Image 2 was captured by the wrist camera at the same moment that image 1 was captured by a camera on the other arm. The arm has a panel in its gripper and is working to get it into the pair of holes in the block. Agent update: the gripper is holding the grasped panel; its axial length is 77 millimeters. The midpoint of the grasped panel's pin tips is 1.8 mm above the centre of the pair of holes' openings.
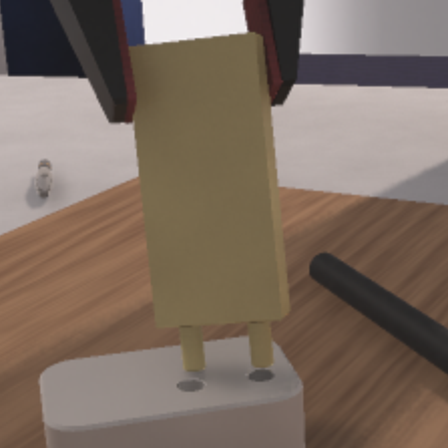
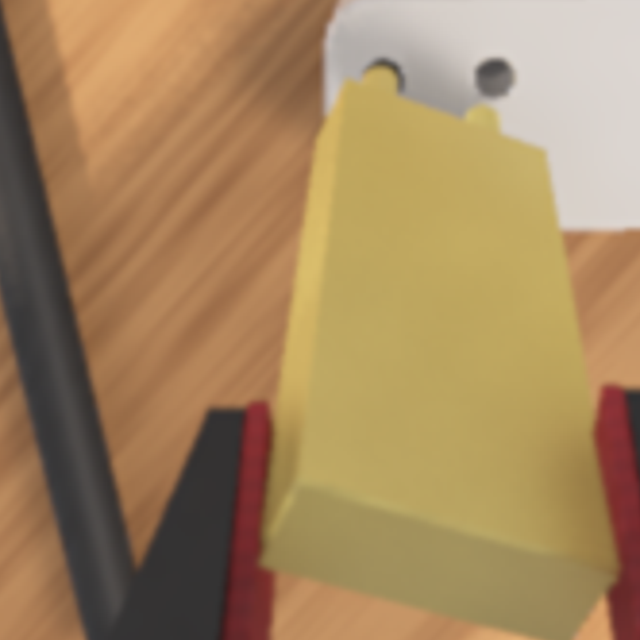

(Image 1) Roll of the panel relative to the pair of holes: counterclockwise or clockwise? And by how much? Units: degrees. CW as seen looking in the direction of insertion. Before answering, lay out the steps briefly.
Across its tip, its midline runs from x=184, y=370 to x=273, y=365
Matched to the pair of holes, that would run from x=183, y=374 to x=273, y=361
So it's rolled about 24° clockwise
So: Clockwise, 24°

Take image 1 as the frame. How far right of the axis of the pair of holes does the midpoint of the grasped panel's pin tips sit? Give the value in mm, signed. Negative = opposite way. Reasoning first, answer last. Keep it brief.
Tip at x=228, y=368, pair of holes at x=226, y=380
Gap along the axis ≈ 1.8 mm
Pushed straight in, it lands at x=229, y=374
Its miss has a component of 3.0 px right
Scale that way ≈ 4.2 px/mm
Offset = 3.0 / 4.2 = 0.7 mm
So: 0.7

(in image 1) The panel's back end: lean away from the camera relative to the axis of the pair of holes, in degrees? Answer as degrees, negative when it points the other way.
14

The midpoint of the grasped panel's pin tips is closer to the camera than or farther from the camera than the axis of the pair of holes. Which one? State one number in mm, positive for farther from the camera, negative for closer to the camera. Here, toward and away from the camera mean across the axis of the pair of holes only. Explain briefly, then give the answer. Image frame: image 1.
Image 1: tip at x=228, y=368, pair of holes at x=226, y=380
Image 2: tip at x=431, y=99, pair of holes at x=439, y=79
Let g be the gap along the axis, d the offset away from image 1's camera, and s the offset to the right in image 1
s ≈ 0.7 mm
In image 1 it looks 2.8 mm out along the axis: 0.9 g + 0.43 d = 2.8
In image 2 it looks 3.0 mm out along the axis: 0.28 g + 0.94 d - 0.2 s = 3.0
Solving: g = 1.8 mm, d = 2.8 mm
So: 2.8

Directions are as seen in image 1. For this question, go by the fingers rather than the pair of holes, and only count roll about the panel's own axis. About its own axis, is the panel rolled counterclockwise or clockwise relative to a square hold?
Clockwise

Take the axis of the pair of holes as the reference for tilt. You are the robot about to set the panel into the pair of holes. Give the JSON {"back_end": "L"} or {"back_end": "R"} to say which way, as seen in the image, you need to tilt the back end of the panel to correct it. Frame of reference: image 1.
{"back_end": "R"}
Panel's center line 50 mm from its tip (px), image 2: x=435, y=342
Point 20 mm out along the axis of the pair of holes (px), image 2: x=441, y=122
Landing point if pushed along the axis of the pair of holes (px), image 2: x=431, y=95

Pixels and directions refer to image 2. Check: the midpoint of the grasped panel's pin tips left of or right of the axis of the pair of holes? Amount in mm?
Left, 1.3 mm

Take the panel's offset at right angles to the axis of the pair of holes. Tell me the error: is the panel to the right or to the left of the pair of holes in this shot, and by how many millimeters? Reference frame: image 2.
To the left, 1.3 millimeters
